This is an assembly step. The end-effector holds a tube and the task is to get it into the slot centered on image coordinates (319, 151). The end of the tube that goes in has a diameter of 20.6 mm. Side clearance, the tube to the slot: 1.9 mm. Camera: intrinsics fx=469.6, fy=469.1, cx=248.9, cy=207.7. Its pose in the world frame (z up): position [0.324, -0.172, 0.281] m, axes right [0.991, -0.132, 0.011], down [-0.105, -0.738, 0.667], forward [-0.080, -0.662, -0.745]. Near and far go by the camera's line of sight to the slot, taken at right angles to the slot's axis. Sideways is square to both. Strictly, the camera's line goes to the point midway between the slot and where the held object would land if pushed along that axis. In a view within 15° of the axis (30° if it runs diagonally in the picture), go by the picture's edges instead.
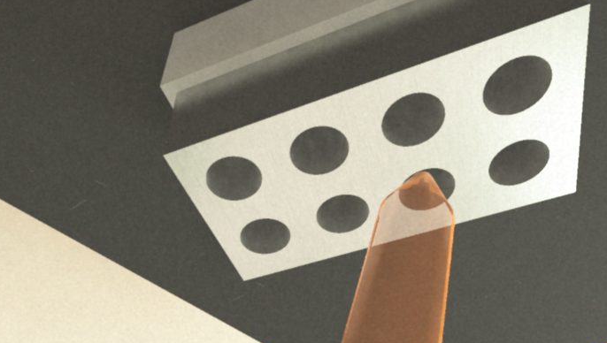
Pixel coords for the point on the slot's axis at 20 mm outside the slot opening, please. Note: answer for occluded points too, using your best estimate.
[325, 181]

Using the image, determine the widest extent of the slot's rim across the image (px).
60 px

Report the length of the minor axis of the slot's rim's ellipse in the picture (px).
48 px

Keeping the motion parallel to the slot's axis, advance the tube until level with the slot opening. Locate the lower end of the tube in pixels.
[389, 106]

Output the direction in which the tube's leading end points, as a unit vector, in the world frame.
[0.38, -0.02, -0.93]

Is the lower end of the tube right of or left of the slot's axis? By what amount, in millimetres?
Right, 31.1 mm

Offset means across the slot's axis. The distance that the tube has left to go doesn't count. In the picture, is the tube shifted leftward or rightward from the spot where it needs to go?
It's shifted rightward.

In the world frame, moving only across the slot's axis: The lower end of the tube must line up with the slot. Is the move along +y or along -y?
-y

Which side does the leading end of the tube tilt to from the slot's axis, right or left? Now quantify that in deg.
Right, 20.9°

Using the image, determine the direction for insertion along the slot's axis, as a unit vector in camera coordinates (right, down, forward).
[-0.01, -0.67, 0.75]

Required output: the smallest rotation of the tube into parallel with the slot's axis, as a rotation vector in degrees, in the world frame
[1, 22, 0]

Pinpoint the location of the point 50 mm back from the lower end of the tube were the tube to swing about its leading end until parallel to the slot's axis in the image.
[484, 310]

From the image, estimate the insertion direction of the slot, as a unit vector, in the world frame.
[0.00, 0.00, -1.00]

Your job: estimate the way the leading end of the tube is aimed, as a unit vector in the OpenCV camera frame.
[0.37, -0.64, 0.68]

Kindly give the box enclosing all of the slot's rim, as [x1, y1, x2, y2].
[289, 125, 348, 174]

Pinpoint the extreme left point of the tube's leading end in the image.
[414, 178]

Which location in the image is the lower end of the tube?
[423, 178]

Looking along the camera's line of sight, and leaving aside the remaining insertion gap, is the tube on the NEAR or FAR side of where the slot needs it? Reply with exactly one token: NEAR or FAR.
NEAR

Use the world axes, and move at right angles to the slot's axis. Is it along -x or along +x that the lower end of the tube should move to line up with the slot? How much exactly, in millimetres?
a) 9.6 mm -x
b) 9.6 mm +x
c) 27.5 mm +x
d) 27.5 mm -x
d
